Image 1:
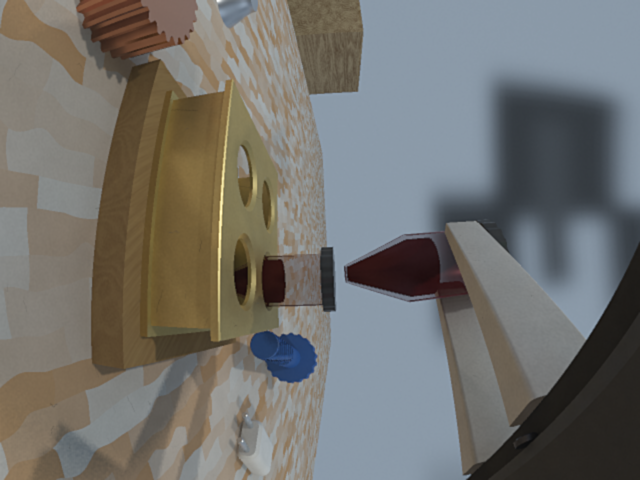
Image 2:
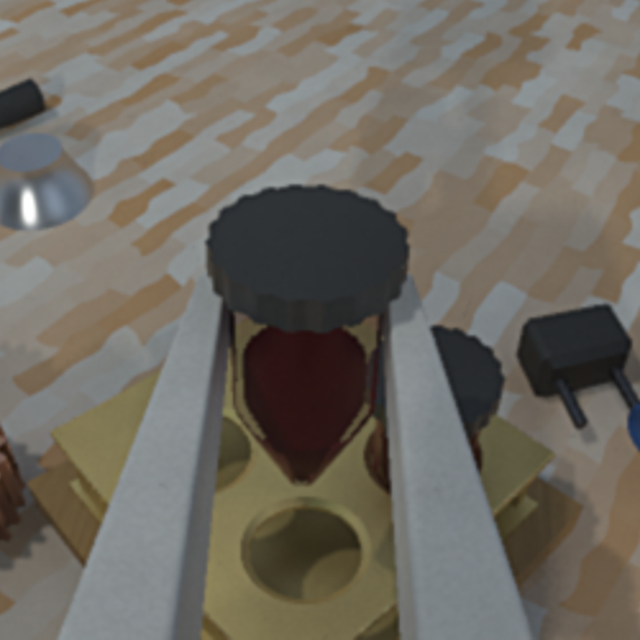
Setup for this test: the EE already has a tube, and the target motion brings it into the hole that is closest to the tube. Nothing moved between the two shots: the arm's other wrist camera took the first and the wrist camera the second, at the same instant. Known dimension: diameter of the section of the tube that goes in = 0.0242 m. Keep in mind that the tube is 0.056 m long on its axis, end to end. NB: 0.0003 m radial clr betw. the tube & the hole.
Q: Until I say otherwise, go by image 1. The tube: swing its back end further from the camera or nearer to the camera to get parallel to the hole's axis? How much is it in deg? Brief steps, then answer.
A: If it were straight, the tube would be seen about 90° from end-on
It's seen about 95° from end-on
Its back end leans 95 - 90 = 5° further from the camera, so its tip points nearer to the camera
Answer: 5° nearer
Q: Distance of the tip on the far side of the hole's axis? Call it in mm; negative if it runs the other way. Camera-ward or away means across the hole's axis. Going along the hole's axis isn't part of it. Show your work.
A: Image 1: tip at (345,274), hole at (245,272)
Image 2: tip at (302,474), hole at (305,548)
Let g be the gap along the axis, d the offset away from image 1's camera, and s the offset downward in image 1
s ≈ 2.0 mm
In image 1 it looks 33.8 mm out along the axis: 0.96 g + 0.29 d = 33.8
In image 2 it looks -0.2 mm across the axis (right is positive): 0.68 d + 0.74 s = -0.2
Solving: g = 36.0 mm, d = -2.5 mm
Answer: -2.5
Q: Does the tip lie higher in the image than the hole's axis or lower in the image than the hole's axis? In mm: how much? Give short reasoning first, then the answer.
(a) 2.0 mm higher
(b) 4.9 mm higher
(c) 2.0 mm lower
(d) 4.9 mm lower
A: Tip at (345,274), hole at (245,272)
Gap along the axis ≈ 36.0 mm
Pushed straight in, it lands at (244,277)
Its miss has a component of 5.4 px toward the bottom of the picture
Scale that way ≈ 2.76 px/mm
Offset = 5.4 / 2.76 = 2.0 mm
Answer: c
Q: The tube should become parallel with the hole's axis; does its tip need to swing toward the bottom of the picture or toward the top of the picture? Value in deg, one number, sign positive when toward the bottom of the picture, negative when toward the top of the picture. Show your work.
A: Tip at (345,274)
30 mm back along its center line: (427,266)
If it were straight, that would be at (429,269)
The difference has a component of 3.3 px toward the top of the picture
At about 2.81 px/mm, that's 3.3 / 2.81 = 1.2 mm
Its back end leans asin(1.2 / 30) = 2° that way, so its tip points toward the bottom of the picture
Answer: -2
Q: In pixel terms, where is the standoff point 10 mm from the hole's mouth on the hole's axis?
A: (272,271)
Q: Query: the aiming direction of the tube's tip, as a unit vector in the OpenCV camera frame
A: [-1.00, 0.08, -0.03]
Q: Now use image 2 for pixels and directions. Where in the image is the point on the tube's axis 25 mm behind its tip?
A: (304,383)
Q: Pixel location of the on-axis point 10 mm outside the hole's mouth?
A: (304,527)
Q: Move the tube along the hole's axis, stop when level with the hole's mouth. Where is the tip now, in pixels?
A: (305,560)
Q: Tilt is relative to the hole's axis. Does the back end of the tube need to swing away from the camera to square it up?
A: No
